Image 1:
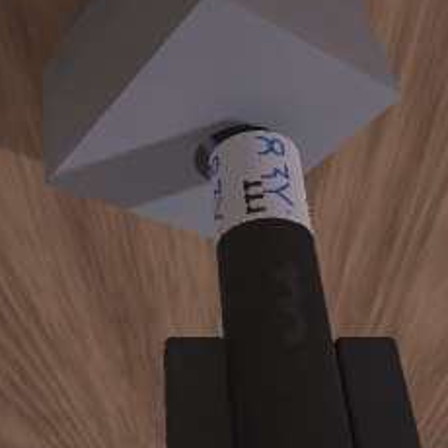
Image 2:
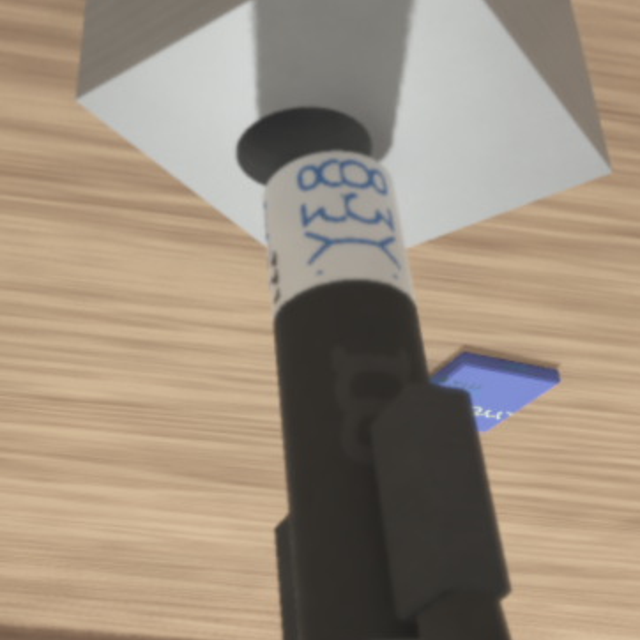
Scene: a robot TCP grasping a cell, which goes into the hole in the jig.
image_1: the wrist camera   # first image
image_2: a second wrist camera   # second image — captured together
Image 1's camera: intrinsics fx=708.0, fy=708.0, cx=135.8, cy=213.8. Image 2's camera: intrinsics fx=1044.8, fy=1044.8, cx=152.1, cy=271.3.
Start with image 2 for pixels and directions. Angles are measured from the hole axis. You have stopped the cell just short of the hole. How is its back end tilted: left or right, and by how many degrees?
Right, 3.0°

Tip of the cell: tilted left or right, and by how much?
Left by 3.0°

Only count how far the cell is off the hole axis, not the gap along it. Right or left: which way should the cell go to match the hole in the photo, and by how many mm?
Left, 3.1 mm

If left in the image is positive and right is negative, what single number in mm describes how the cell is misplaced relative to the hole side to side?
-3.1 mm

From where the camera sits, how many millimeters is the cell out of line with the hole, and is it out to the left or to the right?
3.1 mm, to the right

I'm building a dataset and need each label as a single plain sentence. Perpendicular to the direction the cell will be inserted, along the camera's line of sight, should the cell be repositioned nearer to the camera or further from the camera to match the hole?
It should be repositioned nearer to the camera.

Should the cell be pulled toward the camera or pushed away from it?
pulled

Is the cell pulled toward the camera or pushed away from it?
pushed

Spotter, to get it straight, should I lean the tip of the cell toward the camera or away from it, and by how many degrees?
Toward the camera, 4.4°
